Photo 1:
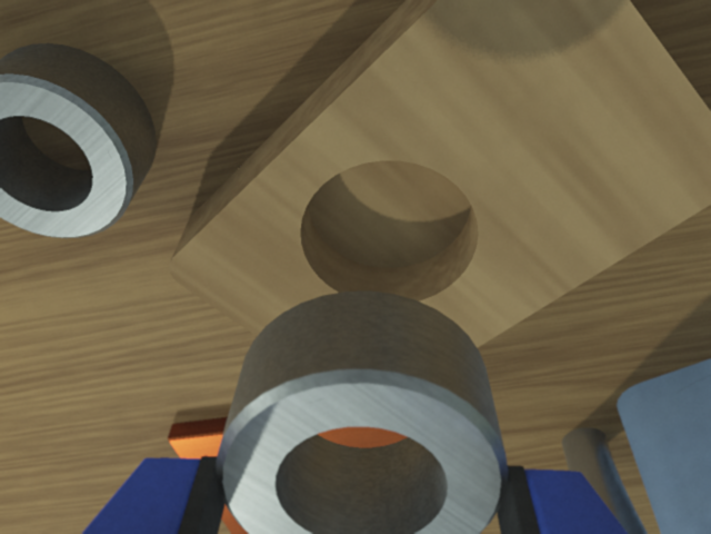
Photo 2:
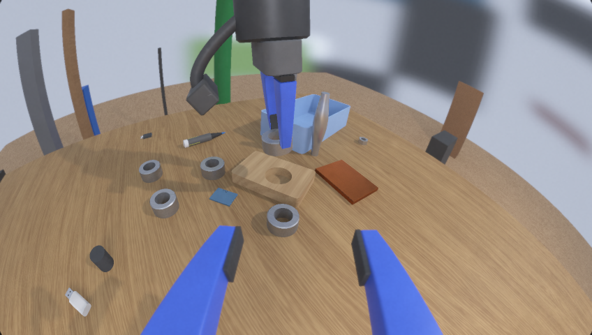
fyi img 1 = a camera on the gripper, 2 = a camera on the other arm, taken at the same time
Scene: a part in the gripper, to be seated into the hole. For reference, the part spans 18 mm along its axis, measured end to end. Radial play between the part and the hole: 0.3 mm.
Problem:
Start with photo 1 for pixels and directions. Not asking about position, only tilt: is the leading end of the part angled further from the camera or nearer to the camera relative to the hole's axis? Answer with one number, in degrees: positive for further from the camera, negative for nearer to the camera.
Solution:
8

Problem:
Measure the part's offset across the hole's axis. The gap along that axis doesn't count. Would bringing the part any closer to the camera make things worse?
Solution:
Yes

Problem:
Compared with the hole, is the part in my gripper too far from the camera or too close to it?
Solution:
It's too close to the camera.

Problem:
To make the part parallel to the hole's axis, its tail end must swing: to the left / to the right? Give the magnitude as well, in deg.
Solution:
left, 1°
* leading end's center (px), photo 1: (363, 395)
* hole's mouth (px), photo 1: (388, 239)
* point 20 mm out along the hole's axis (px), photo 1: (388, 299)
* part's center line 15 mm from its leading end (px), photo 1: (361, 471)
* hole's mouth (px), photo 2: (278, 175)
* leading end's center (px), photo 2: (277, 147)
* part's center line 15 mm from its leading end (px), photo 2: (276, 137)
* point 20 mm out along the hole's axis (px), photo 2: (279, 163)
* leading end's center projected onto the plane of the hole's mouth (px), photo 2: (275, 177)
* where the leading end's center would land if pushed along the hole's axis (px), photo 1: (371, 218)
